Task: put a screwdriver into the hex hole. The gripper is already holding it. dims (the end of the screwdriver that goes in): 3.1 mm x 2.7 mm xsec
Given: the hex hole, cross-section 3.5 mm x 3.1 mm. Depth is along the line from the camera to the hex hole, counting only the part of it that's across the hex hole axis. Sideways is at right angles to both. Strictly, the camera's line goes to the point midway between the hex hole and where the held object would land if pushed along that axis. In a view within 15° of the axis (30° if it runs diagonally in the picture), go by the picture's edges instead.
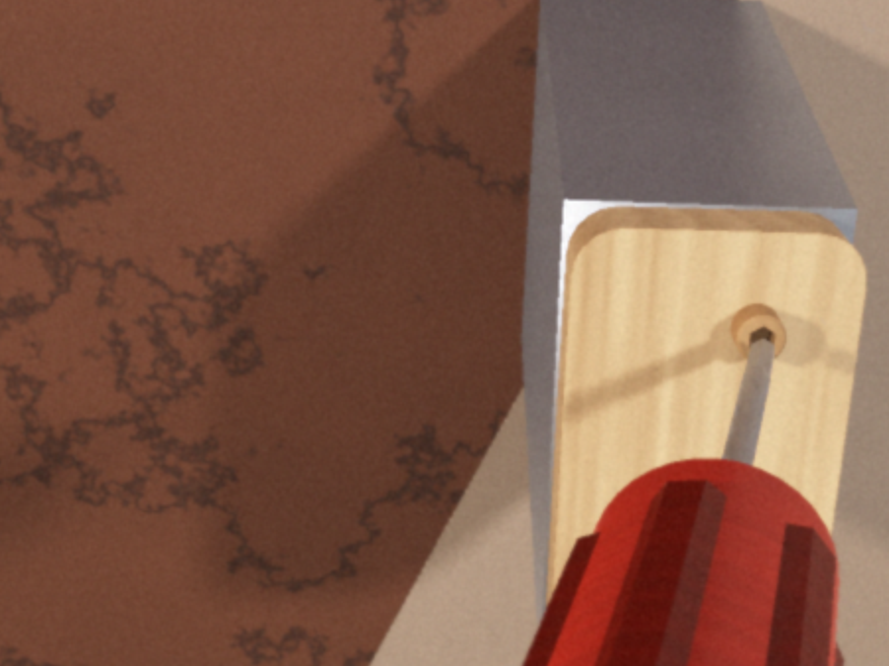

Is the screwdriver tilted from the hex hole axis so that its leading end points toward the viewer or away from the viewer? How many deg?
Away, 8°

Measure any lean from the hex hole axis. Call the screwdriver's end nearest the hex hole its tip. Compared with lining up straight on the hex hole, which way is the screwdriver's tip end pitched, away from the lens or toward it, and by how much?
Away from the lens, 8°

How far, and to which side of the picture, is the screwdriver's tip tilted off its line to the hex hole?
12° to the right

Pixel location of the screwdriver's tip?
(763, 350)

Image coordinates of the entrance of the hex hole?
(762, 340)

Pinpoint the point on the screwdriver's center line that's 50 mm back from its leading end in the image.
(720, 533)

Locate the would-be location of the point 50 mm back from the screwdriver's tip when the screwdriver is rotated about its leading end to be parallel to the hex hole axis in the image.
(866, 549)

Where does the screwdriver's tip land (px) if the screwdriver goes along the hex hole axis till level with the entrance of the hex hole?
(757, 340)

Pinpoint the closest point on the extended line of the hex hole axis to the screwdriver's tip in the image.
(767, 350)
